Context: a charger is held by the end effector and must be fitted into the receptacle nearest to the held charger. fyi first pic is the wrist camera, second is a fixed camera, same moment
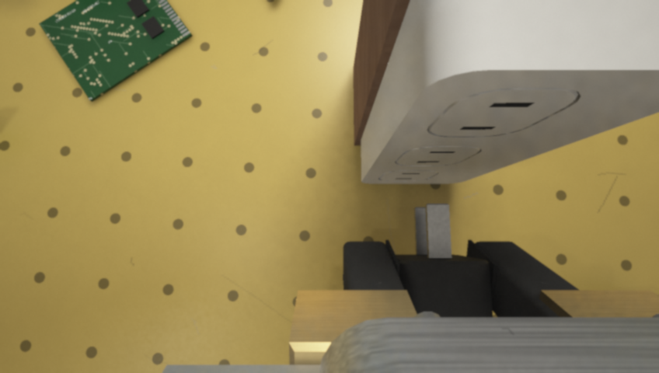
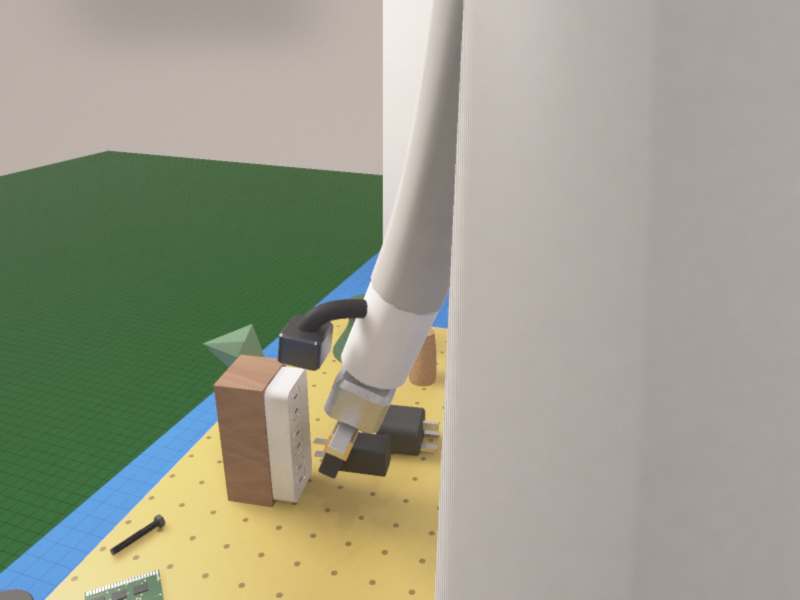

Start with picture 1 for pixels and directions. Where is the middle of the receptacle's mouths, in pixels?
[434, 157]
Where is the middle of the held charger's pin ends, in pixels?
[430, 205]
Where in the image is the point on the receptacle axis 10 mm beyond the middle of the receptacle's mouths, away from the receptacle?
[436, 191]
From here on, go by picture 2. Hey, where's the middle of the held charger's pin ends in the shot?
[314, 447]
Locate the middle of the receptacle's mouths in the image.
[298, 439]
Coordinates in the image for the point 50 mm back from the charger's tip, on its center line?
[374, 454]
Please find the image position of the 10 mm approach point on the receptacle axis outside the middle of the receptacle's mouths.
[309, 440]
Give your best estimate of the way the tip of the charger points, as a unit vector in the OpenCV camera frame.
[-0.98, -0.08, 0.18]
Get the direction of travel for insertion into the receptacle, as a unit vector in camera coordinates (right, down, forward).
[-0.98, -0.09, 0.17]
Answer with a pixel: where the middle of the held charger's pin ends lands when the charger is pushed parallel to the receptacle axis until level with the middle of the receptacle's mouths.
[298, 444]
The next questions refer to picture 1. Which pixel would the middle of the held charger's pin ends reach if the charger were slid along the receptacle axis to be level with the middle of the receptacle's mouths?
[428, 161]
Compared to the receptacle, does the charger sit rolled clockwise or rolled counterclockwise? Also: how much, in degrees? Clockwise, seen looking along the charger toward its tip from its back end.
0°
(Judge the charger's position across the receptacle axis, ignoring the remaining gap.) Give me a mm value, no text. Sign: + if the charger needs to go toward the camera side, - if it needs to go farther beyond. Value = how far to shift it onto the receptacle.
5.3
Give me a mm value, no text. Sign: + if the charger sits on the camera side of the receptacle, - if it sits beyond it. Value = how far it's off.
-5.3
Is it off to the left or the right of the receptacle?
left
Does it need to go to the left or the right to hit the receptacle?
right
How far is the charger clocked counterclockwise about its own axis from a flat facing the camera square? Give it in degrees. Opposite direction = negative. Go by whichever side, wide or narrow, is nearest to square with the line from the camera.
-17
